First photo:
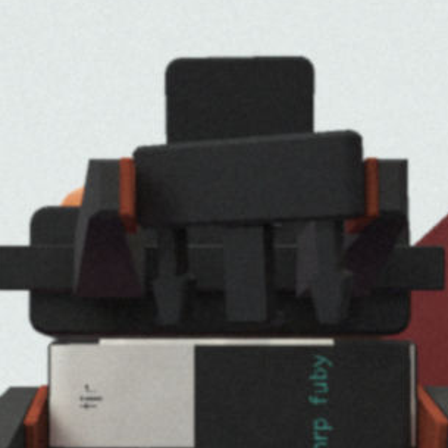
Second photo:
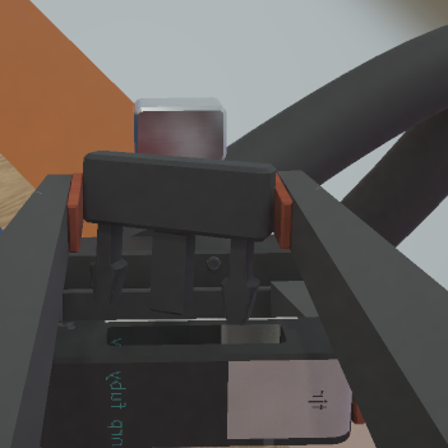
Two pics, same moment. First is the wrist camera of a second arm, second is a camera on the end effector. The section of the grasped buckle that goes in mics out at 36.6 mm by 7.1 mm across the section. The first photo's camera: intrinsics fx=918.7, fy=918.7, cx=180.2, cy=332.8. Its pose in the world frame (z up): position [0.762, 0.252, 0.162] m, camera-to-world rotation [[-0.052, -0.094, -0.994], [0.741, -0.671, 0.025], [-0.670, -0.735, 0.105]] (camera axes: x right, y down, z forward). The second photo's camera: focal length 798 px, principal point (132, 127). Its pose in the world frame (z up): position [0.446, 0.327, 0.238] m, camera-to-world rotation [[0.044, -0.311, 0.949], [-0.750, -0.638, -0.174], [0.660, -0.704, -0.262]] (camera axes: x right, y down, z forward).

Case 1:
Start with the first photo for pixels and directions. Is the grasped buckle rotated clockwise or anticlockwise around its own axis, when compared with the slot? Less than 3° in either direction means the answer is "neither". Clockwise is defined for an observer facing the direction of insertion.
clockwise
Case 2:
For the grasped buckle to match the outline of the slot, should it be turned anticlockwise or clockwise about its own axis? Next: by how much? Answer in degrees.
21° anticlockwise
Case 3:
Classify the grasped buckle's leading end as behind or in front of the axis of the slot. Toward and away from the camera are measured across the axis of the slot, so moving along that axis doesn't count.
in front
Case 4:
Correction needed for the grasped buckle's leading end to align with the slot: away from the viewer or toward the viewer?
away
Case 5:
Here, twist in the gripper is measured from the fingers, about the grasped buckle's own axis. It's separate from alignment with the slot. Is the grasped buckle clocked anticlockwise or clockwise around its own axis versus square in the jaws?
clockwise
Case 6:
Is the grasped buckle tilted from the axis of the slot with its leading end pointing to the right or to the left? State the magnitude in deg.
2° right
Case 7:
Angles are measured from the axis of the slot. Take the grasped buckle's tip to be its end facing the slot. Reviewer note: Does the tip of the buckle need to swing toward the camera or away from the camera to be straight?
The tip needs to swing 11° toward the camera.
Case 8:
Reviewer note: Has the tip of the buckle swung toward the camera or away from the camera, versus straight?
The tip has swung 11° away from the camera.
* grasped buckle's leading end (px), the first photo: (252, 320)
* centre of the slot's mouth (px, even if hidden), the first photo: (224, 341)
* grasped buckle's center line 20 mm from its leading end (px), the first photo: (247, 209)
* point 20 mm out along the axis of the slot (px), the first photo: (224, 234)
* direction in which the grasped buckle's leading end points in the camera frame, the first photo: [0.05, 0.99, 0.14]
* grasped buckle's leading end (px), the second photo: (171, 309)
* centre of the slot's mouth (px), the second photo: (195, 334)
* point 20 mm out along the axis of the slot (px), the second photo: (196, 246)
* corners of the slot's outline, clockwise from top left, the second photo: (107, 326), (280, 324), (287, 342), (106, 345)
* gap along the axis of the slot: 3.5 mm
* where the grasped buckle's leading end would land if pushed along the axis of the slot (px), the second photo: (171, 323)
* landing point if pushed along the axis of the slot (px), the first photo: (252, 340)
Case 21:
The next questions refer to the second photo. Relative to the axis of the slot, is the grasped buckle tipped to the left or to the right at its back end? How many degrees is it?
2° right
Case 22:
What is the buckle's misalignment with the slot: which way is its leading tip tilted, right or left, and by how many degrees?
Left, 2 degrees
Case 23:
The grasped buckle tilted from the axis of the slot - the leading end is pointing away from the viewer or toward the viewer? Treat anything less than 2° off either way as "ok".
toward
